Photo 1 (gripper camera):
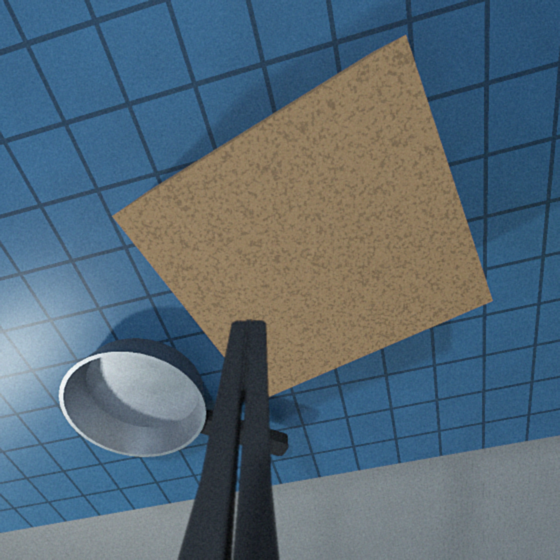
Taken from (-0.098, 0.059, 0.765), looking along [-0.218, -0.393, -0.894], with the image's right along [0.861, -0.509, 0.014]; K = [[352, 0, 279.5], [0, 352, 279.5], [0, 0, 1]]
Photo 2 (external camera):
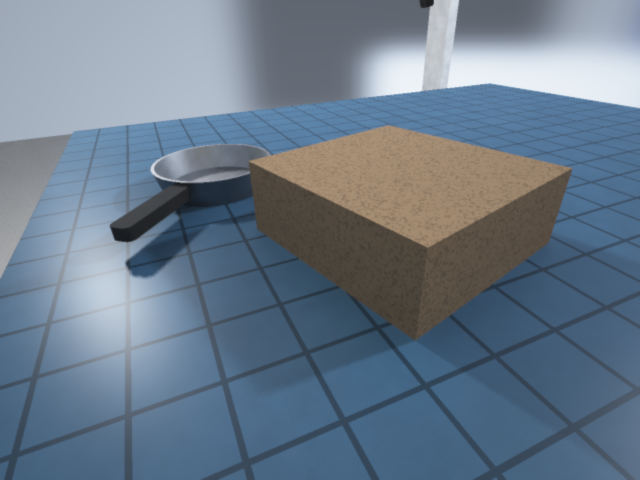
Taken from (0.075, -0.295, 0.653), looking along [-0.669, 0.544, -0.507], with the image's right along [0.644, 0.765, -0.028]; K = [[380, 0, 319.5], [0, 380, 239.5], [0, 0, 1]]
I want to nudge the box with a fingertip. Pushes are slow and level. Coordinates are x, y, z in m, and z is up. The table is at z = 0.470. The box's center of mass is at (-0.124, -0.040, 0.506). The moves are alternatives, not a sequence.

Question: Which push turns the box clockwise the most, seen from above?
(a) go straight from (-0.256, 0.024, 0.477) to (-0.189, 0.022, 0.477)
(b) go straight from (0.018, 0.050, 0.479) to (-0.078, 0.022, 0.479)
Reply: (a)

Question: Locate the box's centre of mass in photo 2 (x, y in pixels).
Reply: (397, 201)
